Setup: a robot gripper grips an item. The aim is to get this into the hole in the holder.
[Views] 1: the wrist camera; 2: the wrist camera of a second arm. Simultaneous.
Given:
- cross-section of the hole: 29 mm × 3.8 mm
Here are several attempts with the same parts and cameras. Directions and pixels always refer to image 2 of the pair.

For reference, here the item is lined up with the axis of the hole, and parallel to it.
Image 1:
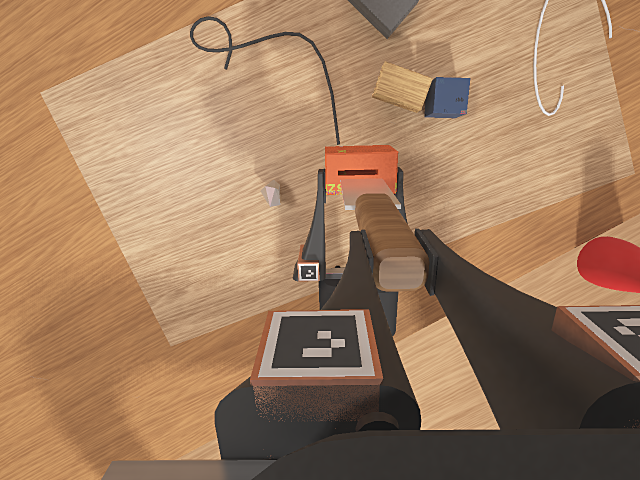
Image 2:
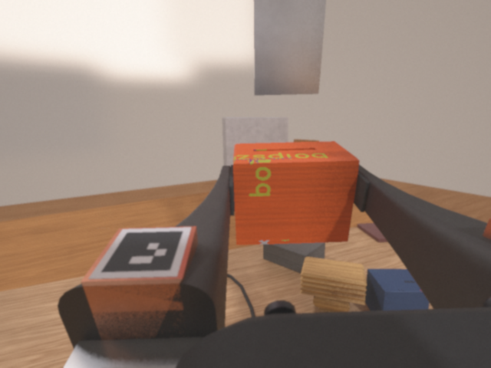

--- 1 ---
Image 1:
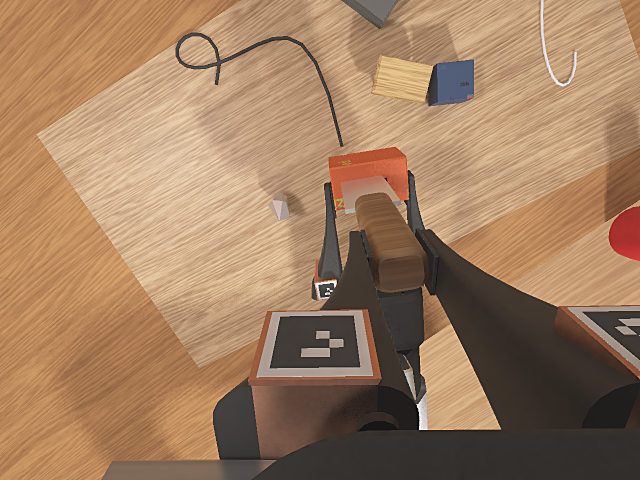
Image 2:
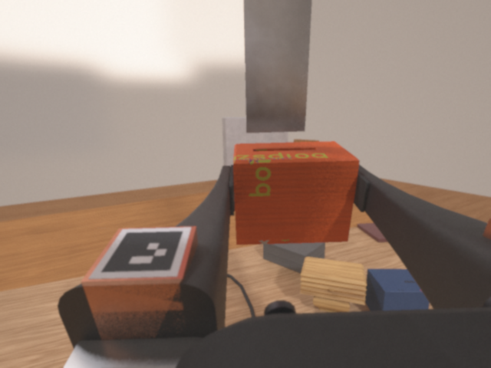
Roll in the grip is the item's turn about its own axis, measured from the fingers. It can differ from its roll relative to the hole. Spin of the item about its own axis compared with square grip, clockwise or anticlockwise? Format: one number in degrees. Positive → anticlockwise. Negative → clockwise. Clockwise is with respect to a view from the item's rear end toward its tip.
8.5
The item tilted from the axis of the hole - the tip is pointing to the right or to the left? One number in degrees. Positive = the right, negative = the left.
0.4
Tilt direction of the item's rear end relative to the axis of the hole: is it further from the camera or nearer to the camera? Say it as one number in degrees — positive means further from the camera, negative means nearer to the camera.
2.0
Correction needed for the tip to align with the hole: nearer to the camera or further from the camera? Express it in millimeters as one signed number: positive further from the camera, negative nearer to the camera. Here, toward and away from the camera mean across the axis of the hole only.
-4.5
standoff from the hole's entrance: 7.0 mm

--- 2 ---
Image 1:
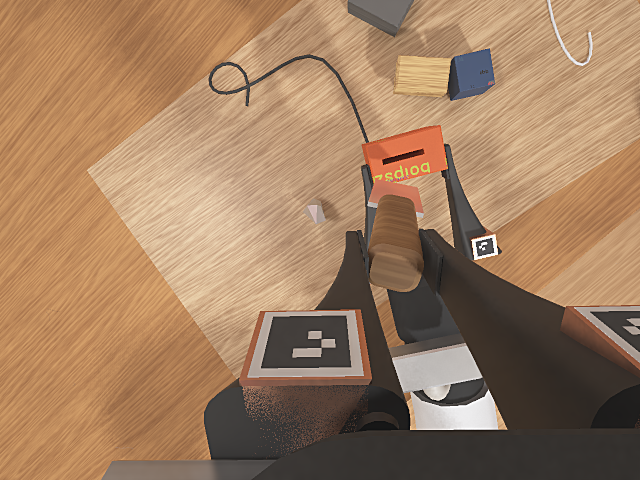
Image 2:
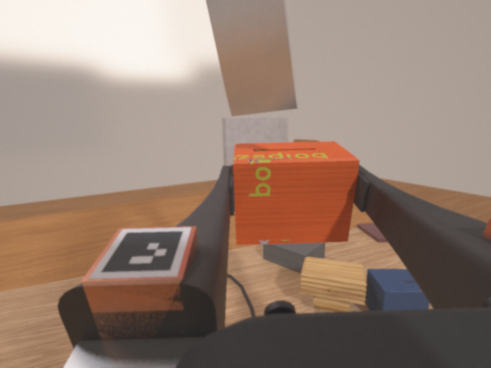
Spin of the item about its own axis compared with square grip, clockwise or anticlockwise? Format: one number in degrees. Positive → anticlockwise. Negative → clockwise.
-11.1
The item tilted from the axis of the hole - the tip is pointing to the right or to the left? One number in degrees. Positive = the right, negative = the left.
9.9
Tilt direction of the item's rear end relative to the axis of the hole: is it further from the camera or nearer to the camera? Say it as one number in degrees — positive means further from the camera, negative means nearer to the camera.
-2.9
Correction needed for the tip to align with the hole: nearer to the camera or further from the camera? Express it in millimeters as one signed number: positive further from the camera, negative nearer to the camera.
15.1
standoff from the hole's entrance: 18.8 mm

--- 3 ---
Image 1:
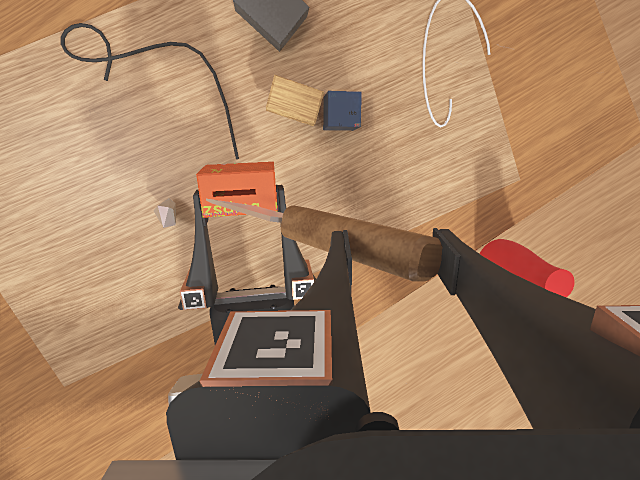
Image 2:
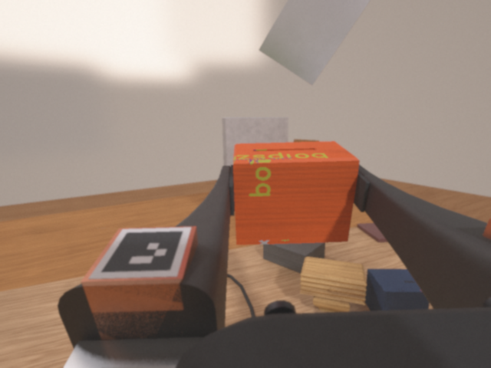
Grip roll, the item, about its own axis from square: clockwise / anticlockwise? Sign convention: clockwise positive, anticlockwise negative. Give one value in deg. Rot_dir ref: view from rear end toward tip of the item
16.7
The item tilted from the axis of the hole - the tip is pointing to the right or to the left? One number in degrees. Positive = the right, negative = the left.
-33.2
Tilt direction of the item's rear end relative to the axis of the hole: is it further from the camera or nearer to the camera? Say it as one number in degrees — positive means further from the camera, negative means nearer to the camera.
8.6
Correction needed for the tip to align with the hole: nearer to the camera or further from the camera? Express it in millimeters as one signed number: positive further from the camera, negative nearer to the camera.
-2.2
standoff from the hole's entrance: 34.8 mm

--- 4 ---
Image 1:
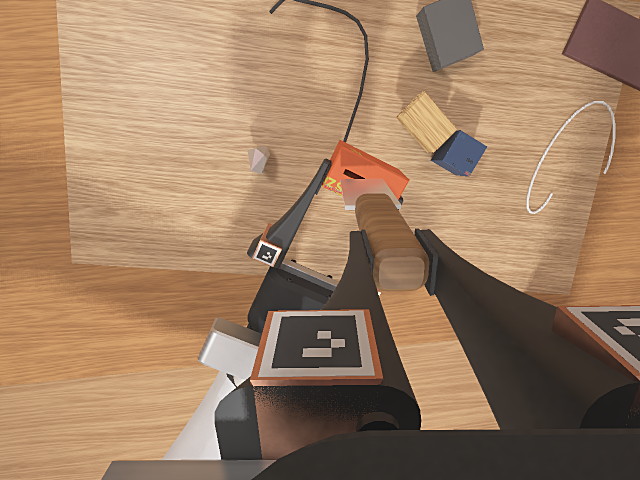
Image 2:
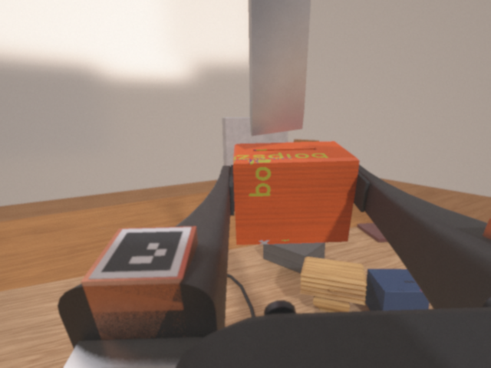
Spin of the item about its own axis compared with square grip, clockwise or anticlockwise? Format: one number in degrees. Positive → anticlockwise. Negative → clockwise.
0.0
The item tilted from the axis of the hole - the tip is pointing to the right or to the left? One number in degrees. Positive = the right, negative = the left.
0.0
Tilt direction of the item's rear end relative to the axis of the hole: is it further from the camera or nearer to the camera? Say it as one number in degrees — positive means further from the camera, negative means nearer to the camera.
0.0
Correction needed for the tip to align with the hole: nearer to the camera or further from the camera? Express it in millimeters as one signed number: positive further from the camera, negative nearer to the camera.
-0.5
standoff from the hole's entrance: 7.8 mm

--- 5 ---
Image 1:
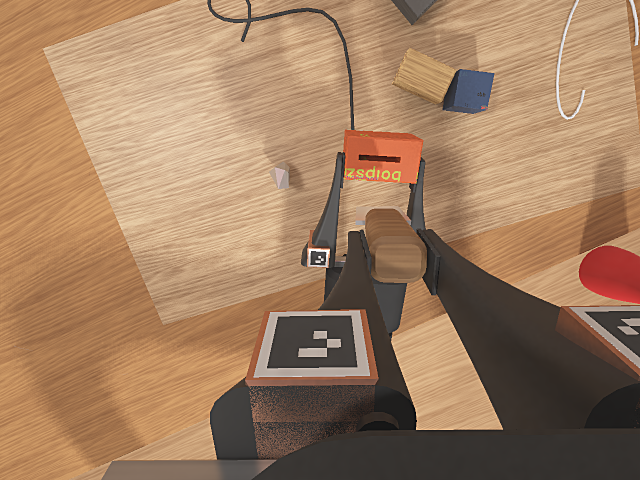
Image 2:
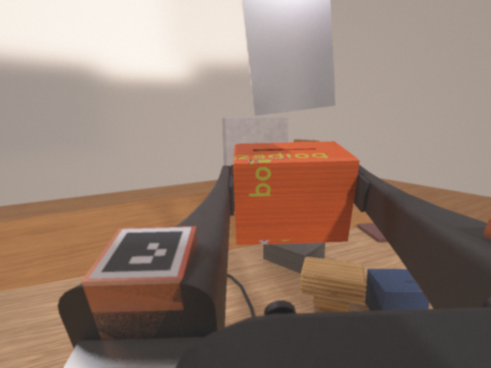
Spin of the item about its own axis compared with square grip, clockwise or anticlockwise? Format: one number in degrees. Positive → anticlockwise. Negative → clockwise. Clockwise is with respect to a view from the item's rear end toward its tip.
-0.5
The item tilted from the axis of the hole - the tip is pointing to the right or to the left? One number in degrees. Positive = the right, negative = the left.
7.5
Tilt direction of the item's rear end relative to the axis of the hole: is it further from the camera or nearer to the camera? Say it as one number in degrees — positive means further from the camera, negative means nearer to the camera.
9.2
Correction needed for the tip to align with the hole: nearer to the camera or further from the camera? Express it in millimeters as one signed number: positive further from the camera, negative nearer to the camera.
28.4
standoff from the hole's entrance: 21.2 mm
